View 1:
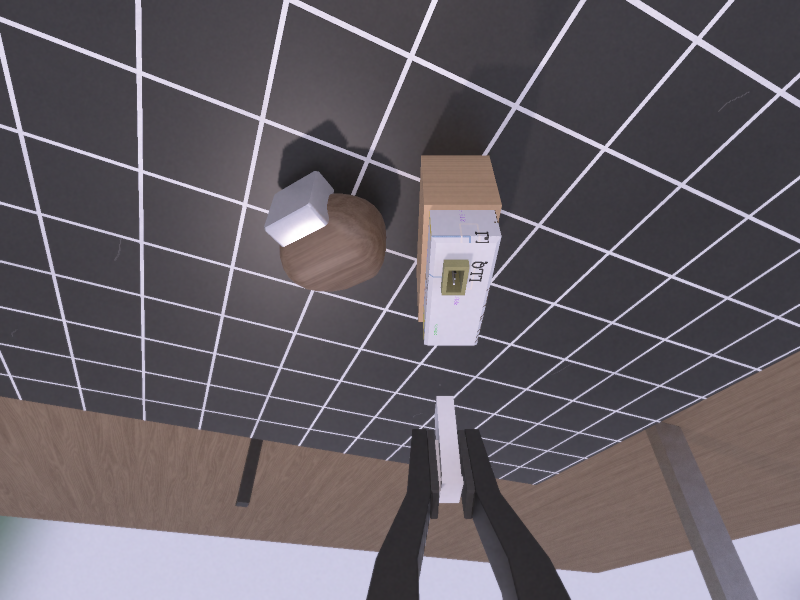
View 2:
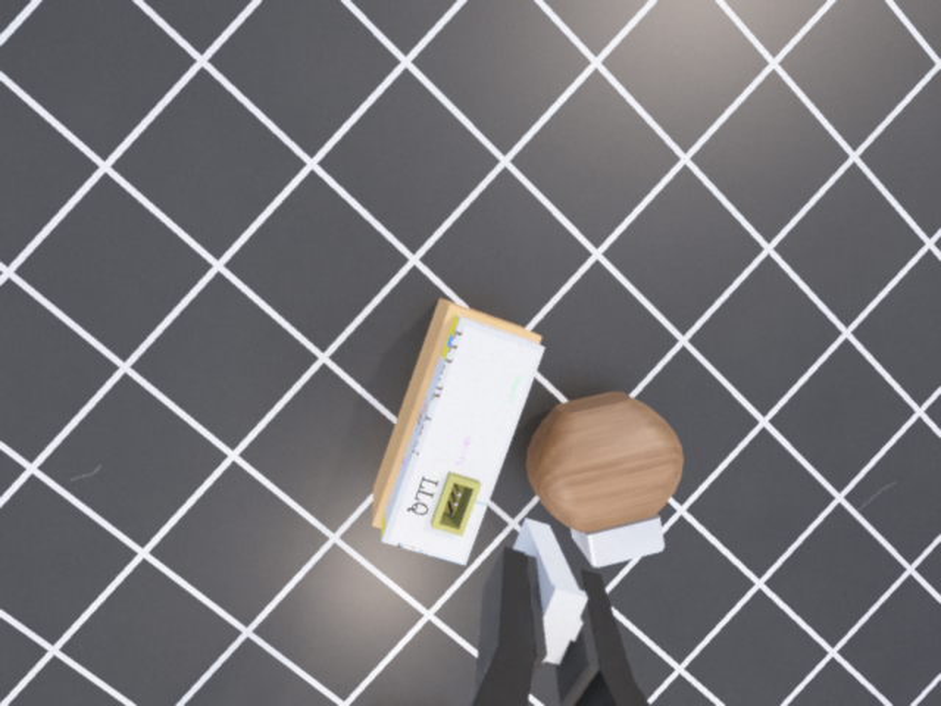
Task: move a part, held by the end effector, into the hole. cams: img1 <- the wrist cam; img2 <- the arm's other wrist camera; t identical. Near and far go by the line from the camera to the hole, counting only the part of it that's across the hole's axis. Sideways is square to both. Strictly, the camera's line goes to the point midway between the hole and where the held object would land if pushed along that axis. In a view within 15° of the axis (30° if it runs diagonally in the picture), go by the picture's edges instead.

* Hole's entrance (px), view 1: [455, 281]
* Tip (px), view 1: [443, 405]
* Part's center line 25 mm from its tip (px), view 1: [449, 478]
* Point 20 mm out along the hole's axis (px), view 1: [459, 321]
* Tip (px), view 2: [527, 545]
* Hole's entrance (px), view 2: [456, 506]
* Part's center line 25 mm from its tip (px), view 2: [552, 612]
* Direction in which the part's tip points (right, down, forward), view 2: [-0.10, -0.21, 0.97]
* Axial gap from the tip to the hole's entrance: 47.4 mm
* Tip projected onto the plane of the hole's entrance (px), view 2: [491, 477]
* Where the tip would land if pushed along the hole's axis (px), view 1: [435, 299]

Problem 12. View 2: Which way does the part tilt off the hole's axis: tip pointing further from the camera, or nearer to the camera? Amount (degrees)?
Nearer, 4°

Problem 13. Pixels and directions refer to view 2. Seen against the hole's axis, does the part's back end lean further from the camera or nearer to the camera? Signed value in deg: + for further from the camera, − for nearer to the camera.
4

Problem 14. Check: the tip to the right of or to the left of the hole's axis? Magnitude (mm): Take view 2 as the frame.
Right, 12.2 mm

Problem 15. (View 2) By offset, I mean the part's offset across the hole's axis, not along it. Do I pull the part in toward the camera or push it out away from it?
Push it out away from the camera, 3.6 mm.

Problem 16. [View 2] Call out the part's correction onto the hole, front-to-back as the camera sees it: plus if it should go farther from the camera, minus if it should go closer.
+3.6 mm

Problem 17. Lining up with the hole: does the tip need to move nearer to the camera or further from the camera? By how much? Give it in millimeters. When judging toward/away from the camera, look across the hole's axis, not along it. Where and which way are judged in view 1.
Nearer, 9.7 mm

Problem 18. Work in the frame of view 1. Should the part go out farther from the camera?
No
